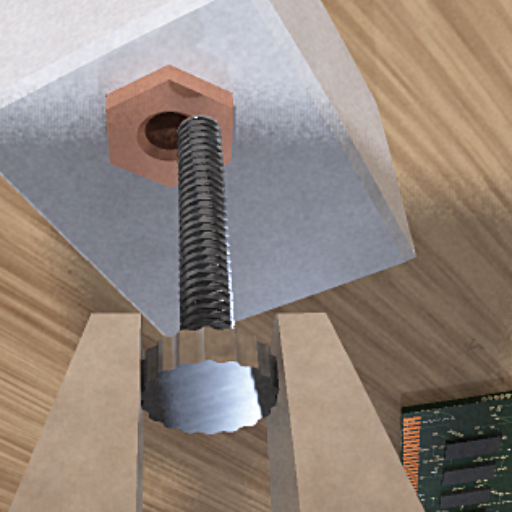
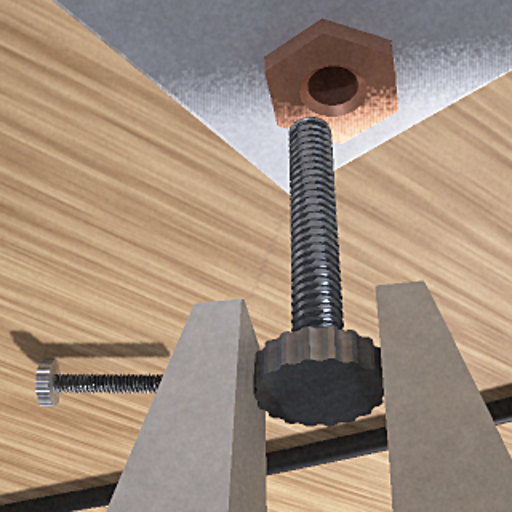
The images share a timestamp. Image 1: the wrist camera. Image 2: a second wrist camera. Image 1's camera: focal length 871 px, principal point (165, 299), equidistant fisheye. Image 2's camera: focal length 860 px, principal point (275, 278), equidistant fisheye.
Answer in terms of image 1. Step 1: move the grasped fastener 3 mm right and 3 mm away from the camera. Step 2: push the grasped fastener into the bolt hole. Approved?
No. That move goes the wrong way. Move the grasped fastener 3 mm left and 3 mm away from the camera. Then guide it straight in.
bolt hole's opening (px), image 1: (170, 136)
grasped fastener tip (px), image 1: (199, 130)
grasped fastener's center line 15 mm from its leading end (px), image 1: (204, 258)
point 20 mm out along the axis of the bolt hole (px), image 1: (171, 308)
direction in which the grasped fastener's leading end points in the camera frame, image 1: [0.00, -0.79, 0.62]
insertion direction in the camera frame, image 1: [0.00, -0.79, 0.62]
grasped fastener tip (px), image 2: (310, 131)
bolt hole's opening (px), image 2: (333, 91)
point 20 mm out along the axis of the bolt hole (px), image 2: (345, 261)
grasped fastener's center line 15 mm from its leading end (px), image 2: (315, 257)
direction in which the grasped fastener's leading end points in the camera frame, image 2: [0.00, -0.79, 0.62]
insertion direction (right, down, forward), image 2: [0.00, -0.79, 0.62]
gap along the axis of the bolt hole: 2 mm
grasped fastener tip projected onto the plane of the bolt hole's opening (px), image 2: (309, 115)
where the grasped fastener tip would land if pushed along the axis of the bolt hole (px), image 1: (198, 115)
